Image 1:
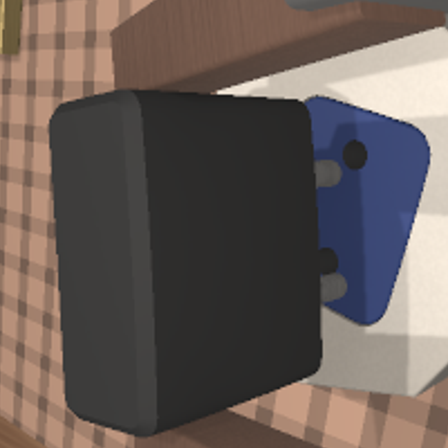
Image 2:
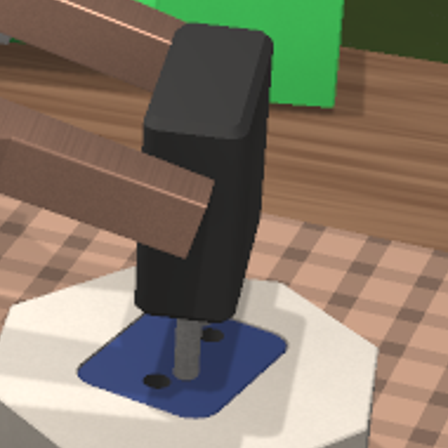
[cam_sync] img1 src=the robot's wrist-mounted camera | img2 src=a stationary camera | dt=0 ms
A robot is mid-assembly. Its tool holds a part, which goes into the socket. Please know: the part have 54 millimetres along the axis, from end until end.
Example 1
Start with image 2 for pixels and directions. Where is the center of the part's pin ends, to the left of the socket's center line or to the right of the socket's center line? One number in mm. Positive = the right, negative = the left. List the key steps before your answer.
Tip at (193, 348), socket at (184, 357)
Gap along the axis ≈ 0.2 mm
Pushed straight in, it lands at (193, 349)
Its miss has a component of 8.9 px to the right
Scale that way ≈ 5.65 px/mm
Offset = 8.9 / 5.65 = 1.6 mm
Final answer: 1.6
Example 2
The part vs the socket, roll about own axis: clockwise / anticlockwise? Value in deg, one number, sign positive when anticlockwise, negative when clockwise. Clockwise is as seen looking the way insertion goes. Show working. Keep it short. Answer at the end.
Across its tip, its midline runs from (182, 347) to (205, 349)
Matched to the socket, that would run from (183, 344) to (203, 351)
So it's rolled about 22° anticlockwise
Final answer: 22
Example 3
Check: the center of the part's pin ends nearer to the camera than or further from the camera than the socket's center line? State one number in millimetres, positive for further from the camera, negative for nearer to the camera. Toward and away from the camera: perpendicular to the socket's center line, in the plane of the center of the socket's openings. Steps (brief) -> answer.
Image 2: tip at (193, 348), socket at (184, 357)
Image 1: tip at (335, 229), socket at (340, 209)
Let g be the gap along the axis, d the offset away from image 2's camera, and s the offset to the right in image 2
s ≈ 1.6 mm
In image 2 it looks 1.8 mm out along the axis: 0.86 g + 0.52 d = 1.8
In image 1 it looks 3.2 mm across the axis (down is positive): 1.0 d + 0.04 s = 3.2
Solving: g = 0.2 mm, d = 3.1 mm
Final answer: 3.1
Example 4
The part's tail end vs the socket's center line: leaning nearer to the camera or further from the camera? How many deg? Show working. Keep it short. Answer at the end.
If it were straight, the part would be seen about 59° from end-on
It's seen about 59° from end-on
Its tail end leans 59 - 59 = 0°
Final answer: 0°
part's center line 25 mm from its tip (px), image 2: (201, 224)
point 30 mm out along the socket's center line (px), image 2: (193, 208)
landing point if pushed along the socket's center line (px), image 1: (336, 229)
